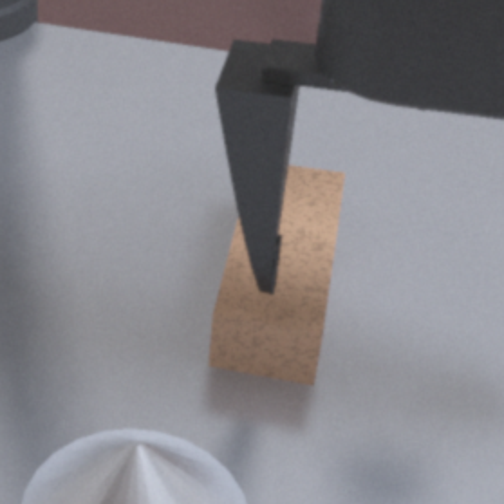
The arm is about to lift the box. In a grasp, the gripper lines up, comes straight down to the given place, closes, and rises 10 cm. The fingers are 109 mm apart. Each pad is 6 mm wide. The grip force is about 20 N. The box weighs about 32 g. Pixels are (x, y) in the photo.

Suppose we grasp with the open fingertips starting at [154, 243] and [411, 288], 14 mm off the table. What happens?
It's held firmly, and lifts cleanly.
